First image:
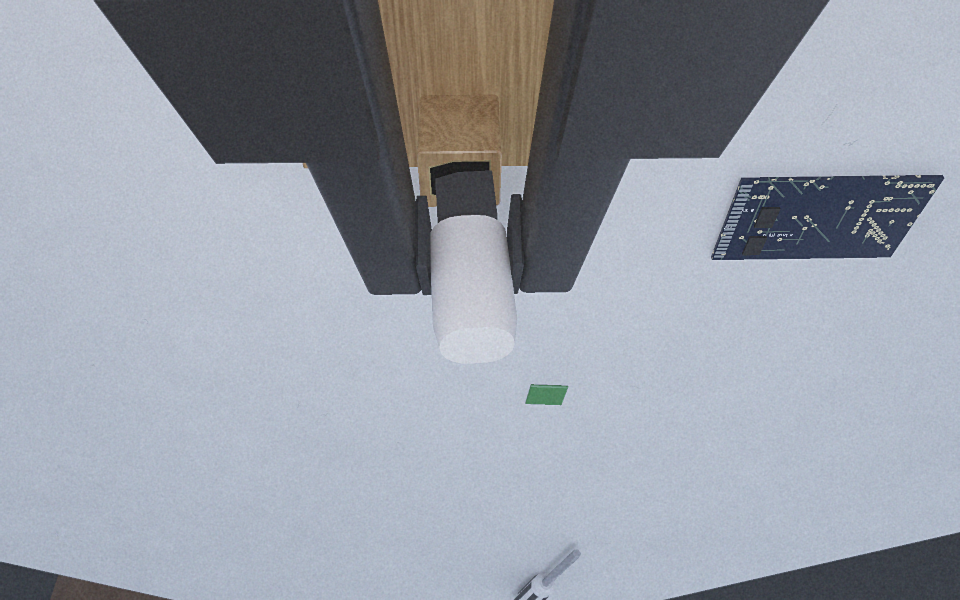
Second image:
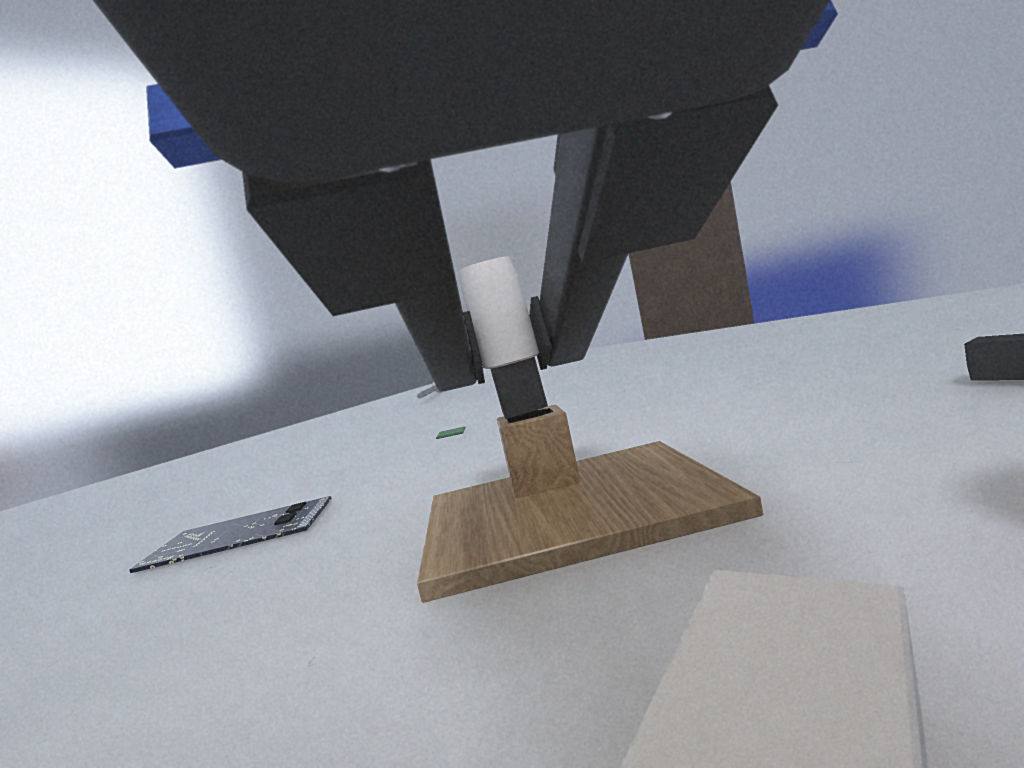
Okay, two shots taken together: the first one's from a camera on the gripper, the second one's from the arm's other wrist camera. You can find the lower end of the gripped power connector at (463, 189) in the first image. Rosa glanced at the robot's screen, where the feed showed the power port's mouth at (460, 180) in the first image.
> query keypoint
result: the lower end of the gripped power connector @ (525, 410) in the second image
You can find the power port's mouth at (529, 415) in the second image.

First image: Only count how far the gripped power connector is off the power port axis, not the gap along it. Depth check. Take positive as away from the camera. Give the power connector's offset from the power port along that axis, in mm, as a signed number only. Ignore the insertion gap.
+1.4
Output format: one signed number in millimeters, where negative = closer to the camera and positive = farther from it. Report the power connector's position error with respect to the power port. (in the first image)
1.4
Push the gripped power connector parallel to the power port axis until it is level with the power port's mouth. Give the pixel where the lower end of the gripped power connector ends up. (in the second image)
(526, 415)
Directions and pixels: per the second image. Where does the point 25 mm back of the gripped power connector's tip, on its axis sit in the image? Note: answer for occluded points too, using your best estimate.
(505, 338)
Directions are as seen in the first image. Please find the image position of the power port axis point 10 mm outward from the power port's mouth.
(460, 207)
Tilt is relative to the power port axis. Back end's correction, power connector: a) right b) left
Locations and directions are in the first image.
b
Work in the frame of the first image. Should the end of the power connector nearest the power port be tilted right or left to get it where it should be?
right
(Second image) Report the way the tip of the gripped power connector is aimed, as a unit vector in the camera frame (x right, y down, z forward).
[0.26, 0.96, 0.11]
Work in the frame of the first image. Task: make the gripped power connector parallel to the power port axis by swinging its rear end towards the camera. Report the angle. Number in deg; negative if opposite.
0
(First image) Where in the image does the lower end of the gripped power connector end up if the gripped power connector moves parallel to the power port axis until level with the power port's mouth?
(463, 184)
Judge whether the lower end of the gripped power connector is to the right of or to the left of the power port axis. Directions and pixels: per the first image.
right
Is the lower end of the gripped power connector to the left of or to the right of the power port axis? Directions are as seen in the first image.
right
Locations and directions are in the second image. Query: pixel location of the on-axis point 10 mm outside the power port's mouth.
(523, 386)
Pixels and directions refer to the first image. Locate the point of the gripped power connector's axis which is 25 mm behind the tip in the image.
(469, 260)
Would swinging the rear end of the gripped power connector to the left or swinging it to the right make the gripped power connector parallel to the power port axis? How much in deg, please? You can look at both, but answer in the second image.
right, 3 degrees
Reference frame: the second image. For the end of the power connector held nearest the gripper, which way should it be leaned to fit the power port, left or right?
right
